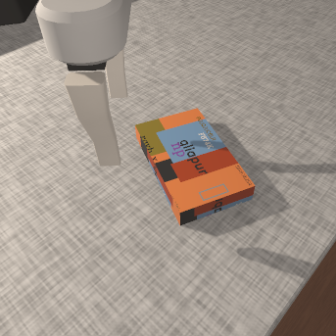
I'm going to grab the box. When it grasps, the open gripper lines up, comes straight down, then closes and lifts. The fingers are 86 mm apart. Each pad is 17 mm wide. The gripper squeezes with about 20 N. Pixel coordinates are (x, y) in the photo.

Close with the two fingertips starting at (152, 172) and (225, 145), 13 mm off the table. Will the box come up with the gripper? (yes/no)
yes
